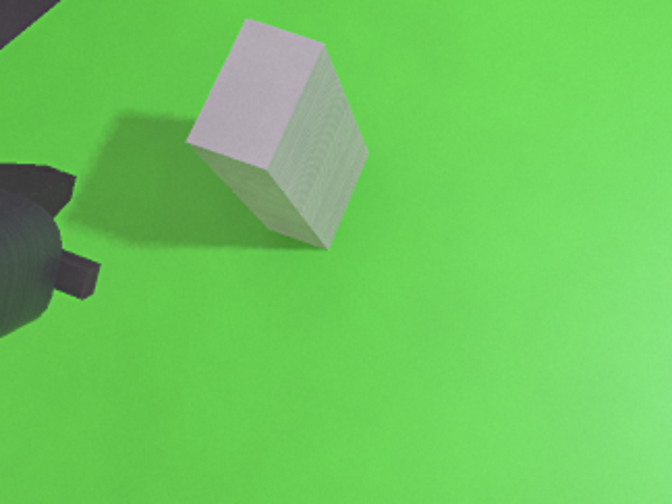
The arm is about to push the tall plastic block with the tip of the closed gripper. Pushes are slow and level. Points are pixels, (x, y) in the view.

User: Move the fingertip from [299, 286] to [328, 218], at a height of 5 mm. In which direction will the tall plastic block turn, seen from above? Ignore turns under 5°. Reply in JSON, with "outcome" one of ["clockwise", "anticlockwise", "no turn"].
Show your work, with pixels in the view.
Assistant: In the view, it goes mostly up.
The center of mass is at [292, 148]. Projected to the push's height, it's at [317, 188].
The push's line passes right of the center of mass.
Pushing up, right of the center of mass, turns it counterclockwise.
Answer: {"outcome": "anticlockwise"}
